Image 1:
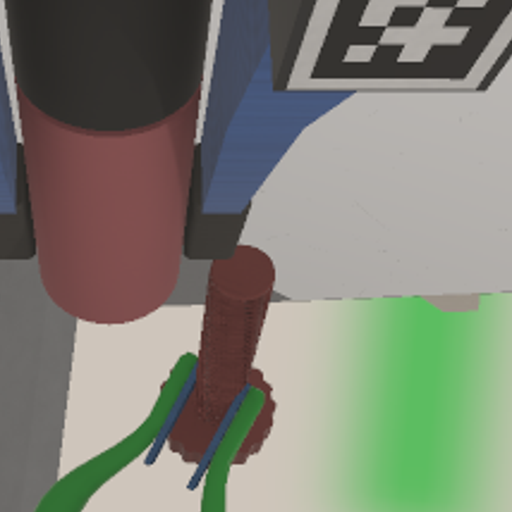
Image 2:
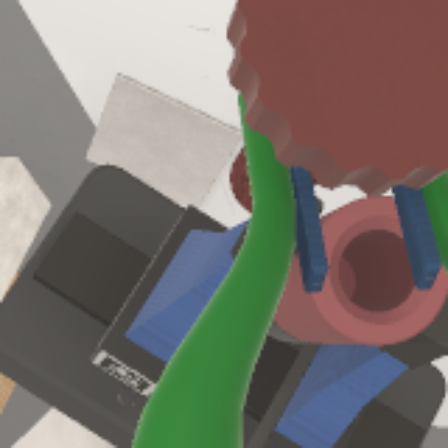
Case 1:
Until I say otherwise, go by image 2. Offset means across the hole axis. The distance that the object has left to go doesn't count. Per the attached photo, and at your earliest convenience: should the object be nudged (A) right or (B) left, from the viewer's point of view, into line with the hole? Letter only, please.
A
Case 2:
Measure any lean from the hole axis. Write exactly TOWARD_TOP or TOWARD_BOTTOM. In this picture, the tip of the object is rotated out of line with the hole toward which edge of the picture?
TOWARD_BOTTOM
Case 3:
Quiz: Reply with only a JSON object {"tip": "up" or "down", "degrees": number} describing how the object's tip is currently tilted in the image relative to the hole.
{"tip": "down", "degrees": 4}
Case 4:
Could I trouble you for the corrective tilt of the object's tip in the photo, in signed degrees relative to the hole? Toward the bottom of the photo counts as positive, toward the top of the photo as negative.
-4°
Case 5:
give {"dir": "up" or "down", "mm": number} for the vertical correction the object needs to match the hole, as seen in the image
{"dir": "down", "mm": 14.1}
